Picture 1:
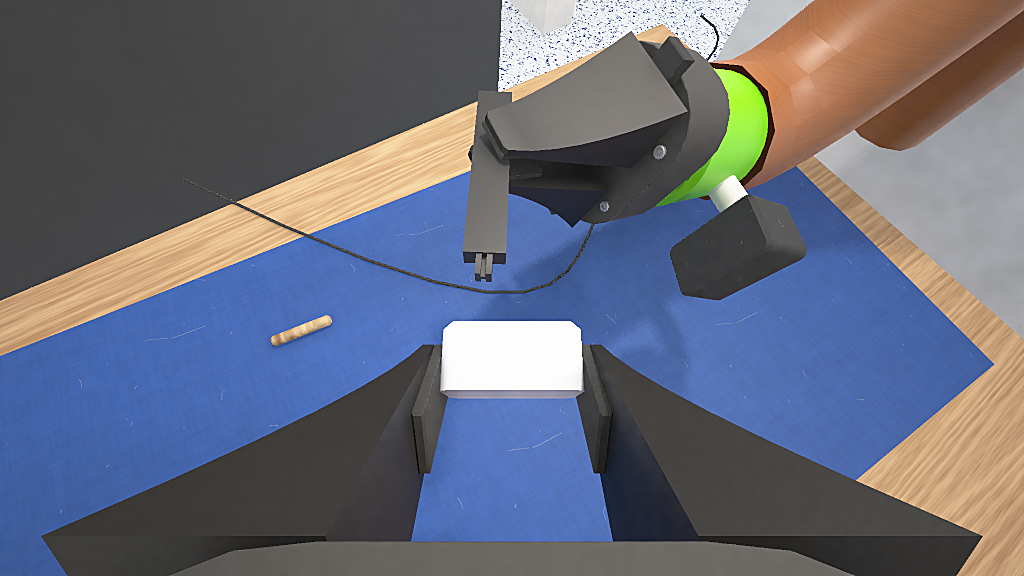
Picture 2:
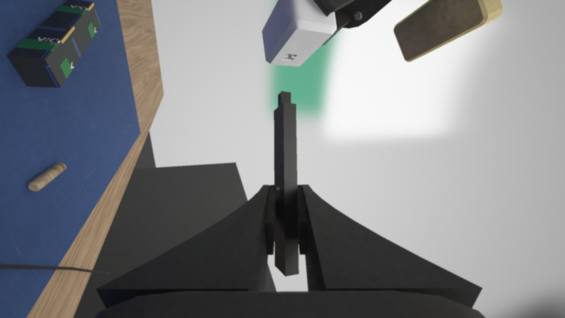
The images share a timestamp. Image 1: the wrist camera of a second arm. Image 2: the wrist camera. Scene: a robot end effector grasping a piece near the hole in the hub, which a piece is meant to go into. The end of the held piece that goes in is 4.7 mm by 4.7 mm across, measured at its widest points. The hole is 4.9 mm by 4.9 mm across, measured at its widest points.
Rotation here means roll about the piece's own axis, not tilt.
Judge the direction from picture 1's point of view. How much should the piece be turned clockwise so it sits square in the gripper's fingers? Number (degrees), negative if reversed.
23

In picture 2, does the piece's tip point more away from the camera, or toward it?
away

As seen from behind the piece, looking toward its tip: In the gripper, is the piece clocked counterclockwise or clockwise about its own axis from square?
clockwise

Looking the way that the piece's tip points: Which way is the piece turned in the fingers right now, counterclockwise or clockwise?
clockwise
